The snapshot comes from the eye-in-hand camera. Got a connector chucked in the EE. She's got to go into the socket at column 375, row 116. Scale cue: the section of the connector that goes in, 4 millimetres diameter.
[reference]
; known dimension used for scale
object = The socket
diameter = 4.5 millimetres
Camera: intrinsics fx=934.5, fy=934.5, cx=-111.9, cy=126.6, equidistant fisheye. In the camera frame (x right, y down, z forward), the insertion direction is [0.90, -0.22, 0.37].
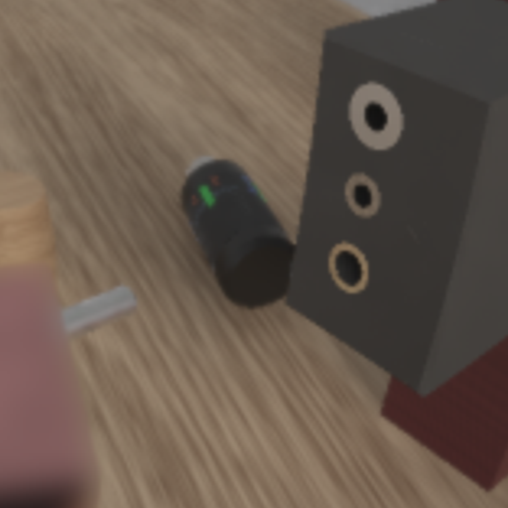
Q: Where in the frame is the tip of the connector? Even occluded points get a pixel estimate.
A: [130, 298]

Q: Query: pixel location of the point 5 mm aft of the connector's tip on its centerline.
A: [99, 311]

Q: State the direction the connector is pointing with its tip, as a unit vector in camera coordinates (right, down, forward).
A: [0.89, -0.23, 0.39]

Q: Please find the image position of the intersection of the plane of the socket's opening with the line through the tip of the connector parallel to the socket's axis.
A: [351, 204]

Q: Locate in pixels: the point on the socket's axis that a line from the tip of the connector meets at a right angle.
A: [147, 197]

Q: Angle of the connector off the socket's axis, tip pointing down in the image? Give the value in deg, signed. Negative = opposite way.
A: -1

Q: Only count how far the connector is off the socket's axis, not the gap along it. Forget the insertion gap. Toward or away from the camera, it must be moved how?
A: Toward the camera

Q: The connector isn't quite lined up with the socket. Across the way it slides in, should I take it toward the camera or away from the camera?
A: toward
